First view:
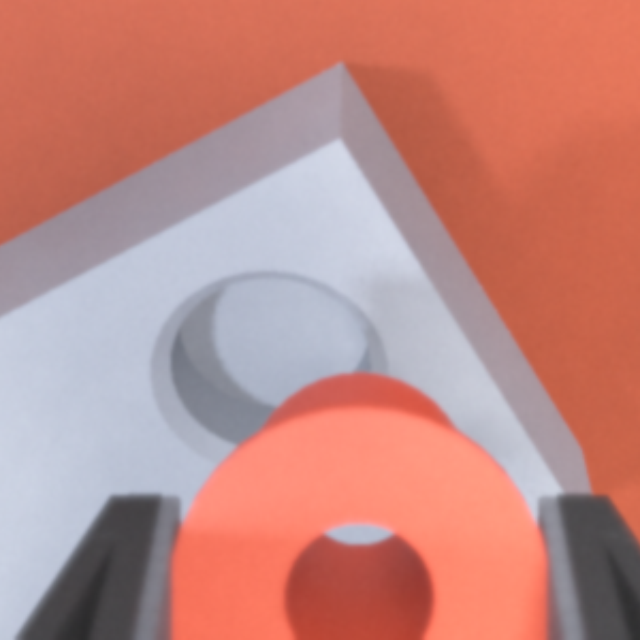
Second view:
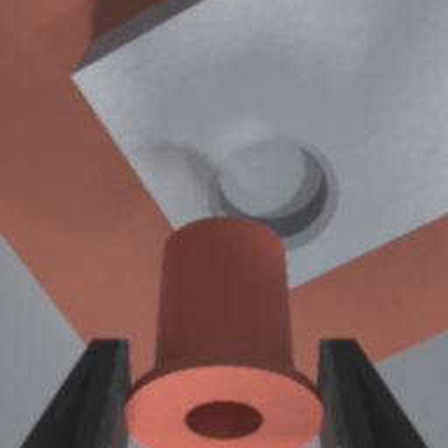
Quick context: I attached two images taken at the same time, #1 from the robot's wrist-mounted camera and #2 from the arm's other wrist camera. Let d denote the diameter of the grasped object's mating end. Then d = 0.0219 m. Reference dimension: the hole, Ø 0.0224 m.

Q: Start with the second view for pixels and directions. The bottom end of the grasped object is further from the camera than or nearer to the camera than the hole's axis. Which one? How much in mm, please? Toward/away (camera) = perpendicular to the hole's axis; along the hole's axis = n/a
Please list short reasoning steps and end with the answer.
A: The second view: leading end at (224, 257), hole at (273, 195)
The first view: leading end at (359, 484), hole at (269, 376)
Let g be the gap along the axis, d the offset away from the second view's camera, and s the offset to the right in the second view
s ≈ -10.0 mm
In the second view it looks 9.6 mm out along the axis: 0.46 g + 0.89 d + 0.06 s = 9.6
In the first view it looks 9.4 mm out along the axis: 0.54 g - 0.83 d + 0.15 s = 9.4
Solving: g = 21.1 mm, d = 0.6 mm
Answer: Further, 0.6 mm

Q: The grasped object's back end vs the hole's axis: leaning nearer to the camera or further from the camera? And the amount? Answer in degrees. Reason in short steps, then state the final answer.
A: If it were straight, the grasped object would be seen about 31° from end-on
It's seen about 51° from end-on
Its back end leans 51 - 31 = 20° further from the camera, so its leading end points nearer to the camera
Answer: Further, 20 deg

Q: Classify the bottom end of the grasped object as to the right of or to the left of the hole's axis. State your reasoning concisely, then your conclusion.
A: Leading end at (224, 257), hole at (273, 195)
Gap along the axis ≈ 21.1 mm
Pushed straight in, it lands at (224, 201)
Its miss has a component of 49.6 px to the left
Scale that way ≈ 4.98 px/mm
Offset = 49.6 / 4.98 = 10.0 mm
Answer: Left

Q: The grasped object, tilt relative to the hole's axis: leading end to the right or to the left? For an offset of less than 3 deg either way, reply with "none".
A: none
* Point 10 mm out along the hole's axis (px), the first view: (264, 429)
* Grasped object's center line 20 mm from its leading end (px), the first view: (359, 553)
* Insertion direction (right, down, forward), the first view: [0.00, -0.36, 0.93]
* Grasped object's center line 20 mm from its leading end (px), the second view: (224, 358)
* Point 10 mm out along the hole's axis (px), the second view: (276, 219)
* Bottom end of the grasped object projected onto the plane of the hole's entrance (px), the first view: (359, 366)
